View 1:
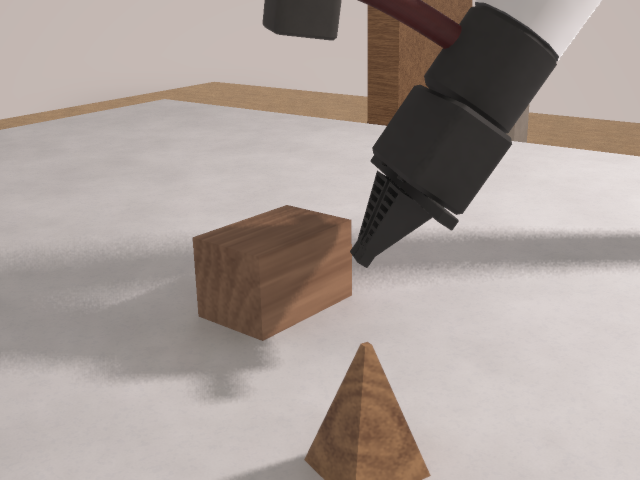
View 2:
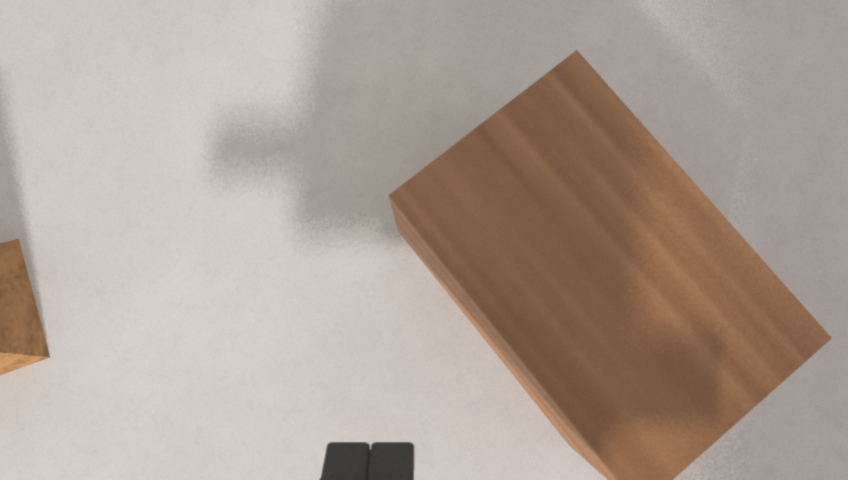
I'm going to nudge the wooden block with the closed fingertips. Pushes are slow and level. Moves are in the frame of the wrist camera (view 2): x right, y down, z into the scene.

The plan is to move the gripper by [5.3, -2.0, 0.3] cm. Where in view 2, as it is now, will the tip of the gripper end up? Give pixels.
[625, 353]

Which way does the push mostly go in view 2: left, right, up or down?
right

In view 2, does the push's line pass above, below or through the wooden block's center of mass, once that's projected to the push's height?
Below it

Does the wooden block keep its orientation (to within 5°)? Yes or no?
No

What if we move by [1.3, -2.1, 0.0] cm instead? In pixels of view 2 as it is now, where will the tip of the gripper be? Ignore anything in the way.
[434, 348]
